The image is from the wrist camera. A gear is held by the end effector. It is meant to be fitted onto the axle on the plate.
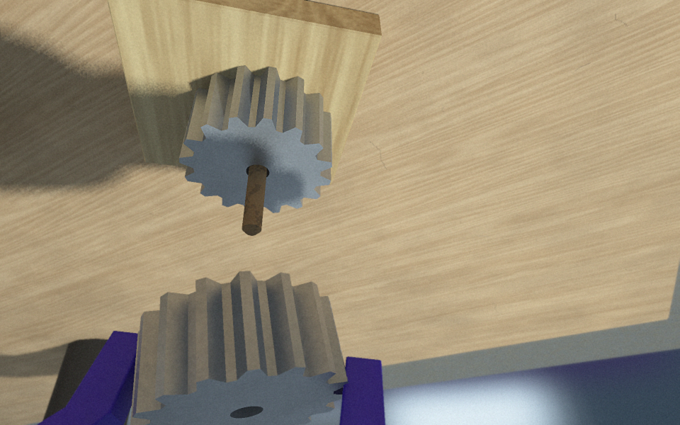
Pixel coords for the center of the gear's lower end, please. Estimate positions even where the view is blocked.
(239, 323)
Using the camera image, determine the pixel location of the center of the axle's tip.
(251, 233)
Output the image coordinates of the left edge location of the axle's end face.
(245, 232)
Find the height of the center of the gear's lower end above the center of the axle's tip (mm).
28.2
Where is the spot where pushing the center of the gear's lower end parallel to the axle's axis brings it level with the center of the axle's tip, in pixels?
(249, 235)
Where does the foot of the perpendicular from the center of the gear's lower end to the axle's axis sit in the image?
(241, 322)
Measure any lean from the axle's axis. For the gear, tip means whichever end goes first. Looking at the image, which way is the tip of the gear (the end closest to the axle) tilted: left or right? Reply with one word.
left
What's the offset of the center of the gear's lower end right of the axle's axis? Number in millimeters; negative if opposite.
-0.5
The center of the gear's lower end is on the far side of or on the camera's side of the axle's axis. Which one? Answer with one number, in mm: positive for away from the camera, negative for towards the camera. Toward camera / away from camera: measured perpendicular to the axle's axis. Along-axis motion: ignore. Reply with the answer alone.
1.3
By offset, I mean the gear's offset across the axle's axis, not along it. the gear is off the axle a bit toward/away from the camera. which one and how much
away, 1.3 mm
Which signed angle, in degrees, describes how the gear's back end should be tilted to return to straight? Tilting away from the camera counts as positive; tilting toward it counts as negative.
+9°
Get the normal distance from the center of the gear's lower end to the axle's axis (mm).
1.4
